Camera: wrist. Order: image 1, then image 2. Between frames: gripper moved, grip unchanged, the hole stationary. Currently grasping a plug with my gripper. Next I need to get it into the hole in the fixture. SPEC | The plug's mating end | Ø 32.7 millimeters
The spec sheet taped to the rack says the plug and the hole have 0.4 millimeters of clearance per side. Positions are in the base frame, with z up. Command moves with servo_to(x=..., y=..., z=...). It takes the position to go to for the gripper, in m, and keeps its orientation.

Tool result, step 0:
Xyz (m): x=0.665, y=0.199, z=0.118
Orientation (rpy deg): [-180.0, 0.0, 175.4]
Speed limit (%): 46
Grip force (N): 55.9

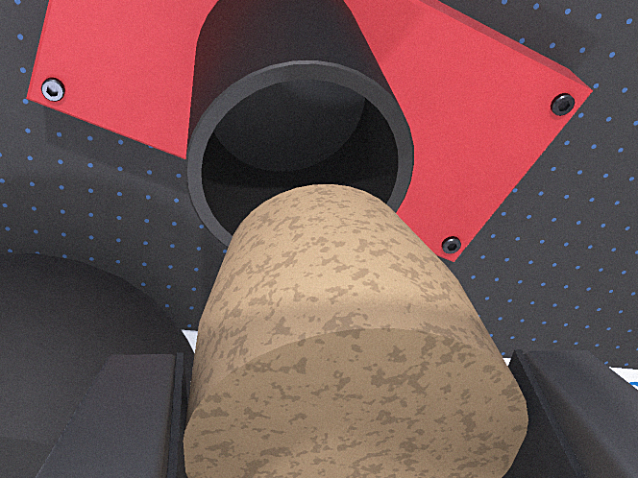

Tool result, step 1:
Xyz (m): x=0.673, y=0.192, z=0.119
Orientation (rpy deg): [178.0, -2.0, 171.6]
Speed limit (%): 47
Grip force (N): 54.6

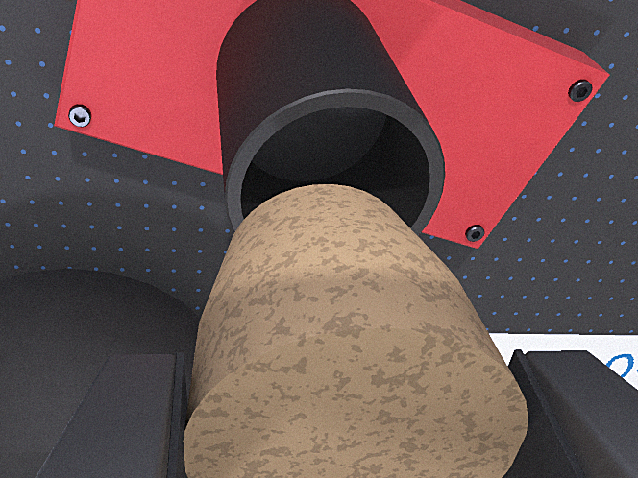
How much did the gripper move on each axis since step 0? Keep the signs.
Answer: x=0.008, y=-0.007, z=0.001
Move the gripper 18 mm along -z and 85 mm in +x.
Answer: servo_to(x=0.758, y=0.192, z=0.101)
